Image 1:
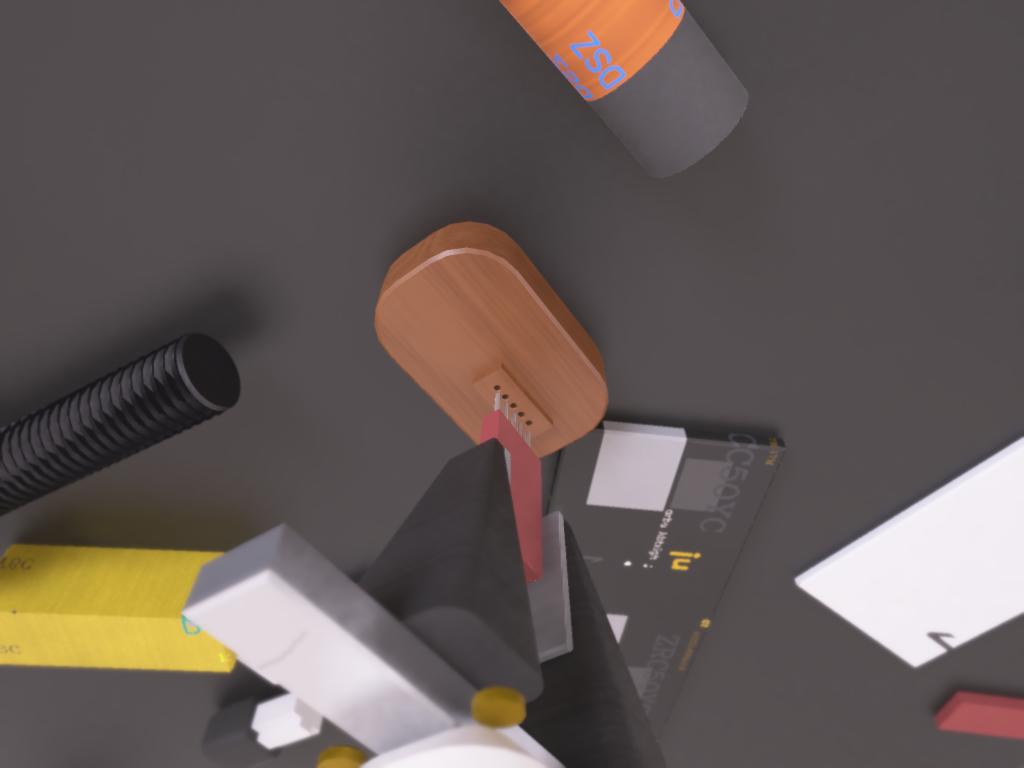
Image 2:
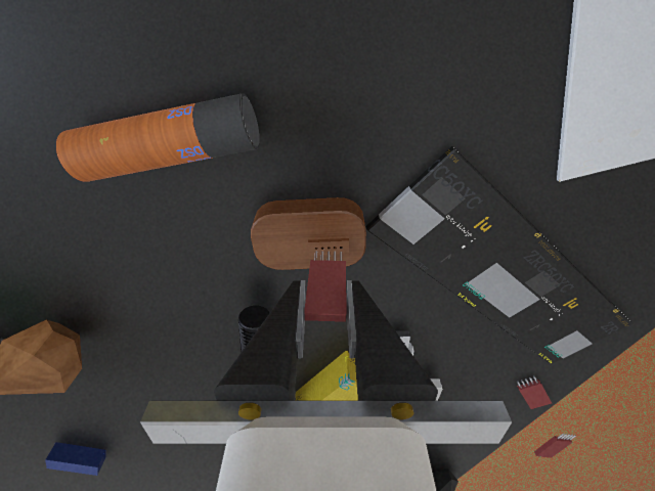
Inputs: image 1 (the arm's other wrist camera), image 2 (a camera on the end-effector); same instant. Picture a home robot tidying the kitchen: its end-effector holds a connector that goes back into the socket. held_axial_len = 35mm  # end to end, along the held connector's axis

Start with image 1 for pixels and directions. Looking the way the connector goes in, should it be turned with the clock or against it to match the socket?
Against it
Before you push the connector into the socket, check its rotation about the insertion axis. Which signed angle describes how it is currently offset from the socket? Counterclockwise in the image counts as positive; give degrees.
-3°
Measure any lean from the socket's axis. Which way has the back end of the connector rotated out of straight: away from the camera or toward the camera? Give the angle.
Toward the camera, 2°
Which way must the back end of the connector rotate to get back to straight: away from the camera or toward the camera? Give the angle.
Away from the camera, 2°
